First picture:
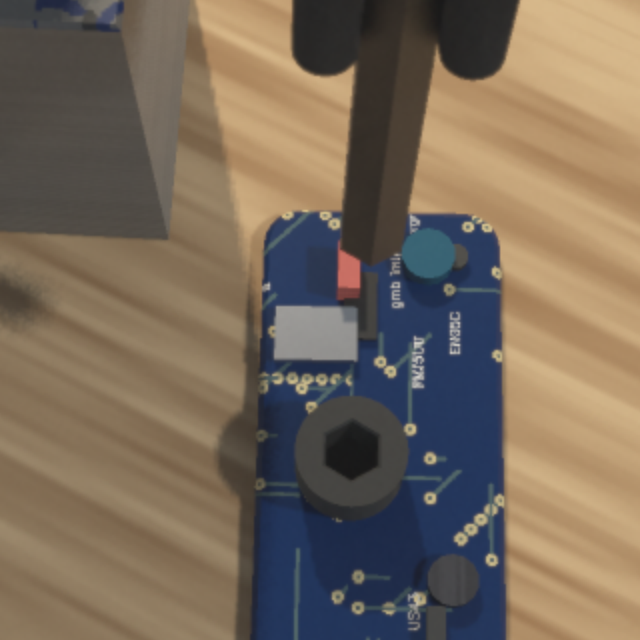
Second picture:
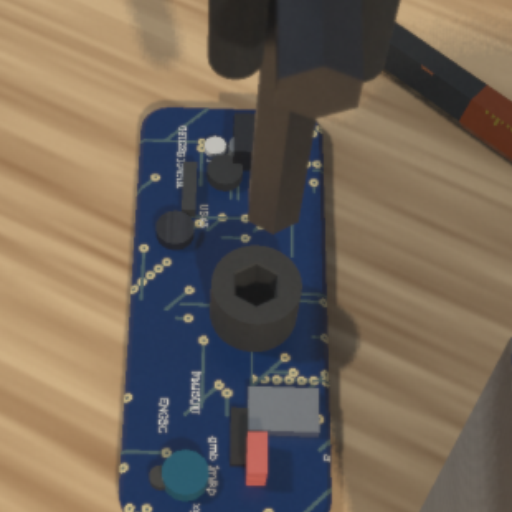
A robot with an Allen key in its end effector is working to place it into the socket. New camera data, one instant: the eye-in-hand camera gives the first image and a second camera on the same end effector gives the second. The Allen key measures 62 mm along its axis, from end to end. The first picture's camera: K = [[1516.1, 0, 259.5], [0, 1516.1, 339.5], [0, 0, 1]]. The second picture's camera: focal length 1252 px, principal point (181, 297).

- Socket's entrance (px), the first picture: (351, 450)
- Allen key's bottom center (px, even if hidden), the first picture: (370, 237)
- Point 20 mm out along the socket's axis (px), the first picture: (357, 409)
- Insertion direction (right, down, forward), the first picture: [0.03, 0.30, 0.95]
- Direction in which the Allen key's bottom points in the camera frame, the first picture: [0.01, 0.39, 0.92]
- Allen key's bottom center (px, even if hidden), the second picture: (273, 210)
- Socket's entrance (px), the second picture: (256, 284)
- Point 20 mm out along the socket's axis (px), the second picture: (265, 214)
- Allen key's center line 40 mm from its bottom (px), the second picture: (298, 13)
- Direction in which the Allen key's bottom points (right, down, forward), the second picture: [0.01, 0.39, 0.92]
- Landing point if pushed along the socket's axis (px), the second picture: (253, 356)
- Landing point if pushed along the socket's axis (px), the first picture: (356, 353)
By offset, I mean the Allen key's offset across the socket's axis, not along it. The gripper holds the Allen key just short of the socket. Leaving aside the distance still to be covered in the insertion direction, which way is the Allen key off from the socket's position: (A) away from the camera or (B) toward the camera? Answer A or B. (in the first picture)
A
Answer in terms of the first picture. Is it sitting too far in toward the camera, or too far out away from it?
Too far out away from it
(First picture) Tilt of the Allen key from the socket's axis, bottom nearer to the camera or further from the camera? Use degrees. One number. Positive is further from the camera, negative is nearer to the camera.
-5.9
